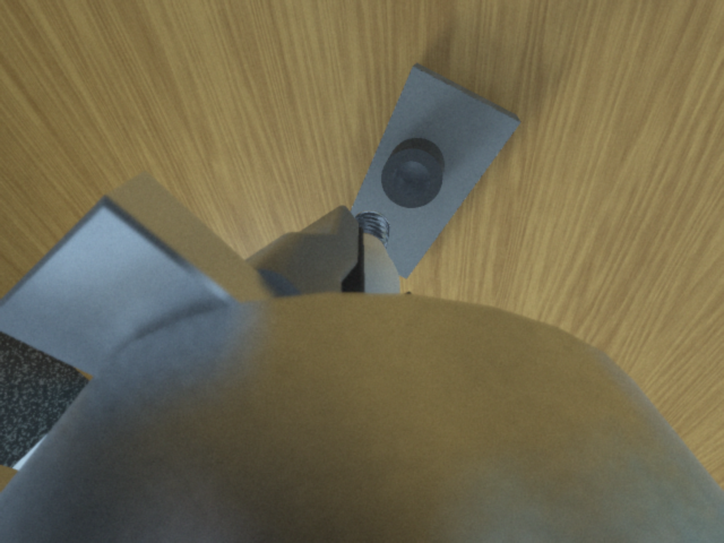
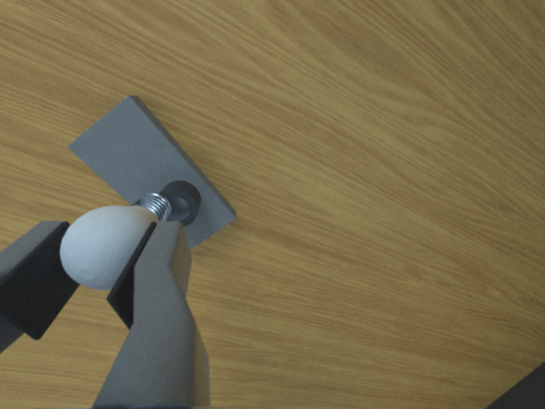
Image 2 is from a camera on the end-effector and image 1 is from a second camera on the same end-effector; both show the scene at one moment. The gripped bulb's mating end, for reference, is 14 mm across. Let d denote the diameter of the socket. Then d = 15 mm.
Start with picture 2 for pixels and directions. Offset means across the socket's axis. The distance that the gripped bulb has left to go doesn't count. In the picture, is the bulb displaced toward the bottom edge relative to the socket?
No

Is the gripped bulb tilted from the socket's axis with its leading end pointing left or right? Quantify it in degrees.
7° right

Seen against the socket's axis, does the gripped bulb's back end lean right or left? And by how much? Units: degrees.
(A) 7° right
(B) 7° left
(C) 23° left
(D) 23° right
B

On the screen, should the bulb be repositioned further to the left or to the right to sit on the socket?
It should be repositioned further to the right.

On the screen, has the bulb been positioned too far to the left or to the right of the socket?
It has been positioned too far to the left.
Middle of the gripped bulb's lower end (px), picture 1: [371, 225]
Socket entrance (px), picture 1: [410, 180]
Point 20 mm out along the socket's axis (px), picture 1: [403, 202]
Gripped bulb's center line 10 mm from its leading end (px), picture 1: [366, 243]
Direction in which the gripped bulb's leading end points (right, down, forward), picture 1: [0.20, -0.69, 0.69]
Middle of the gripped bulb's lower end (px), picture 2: [156, 207]
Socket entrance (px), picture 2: [175, 209]
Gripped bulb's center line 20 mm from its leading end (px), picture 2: [132, 230]
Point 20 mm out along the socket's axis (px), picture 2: [166, 226]
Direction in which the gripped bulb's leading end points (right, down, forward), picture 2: [-0.02, -0.40, 0.91]
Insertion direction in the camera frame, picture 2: [-0.14, -0.40, 0.91]
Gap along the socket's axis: 25.6 mm
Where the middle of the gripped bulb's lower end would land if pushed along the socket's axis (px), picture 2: [170, 188]
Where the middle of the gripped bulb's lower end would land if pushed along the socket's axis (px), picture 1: [385, 195]
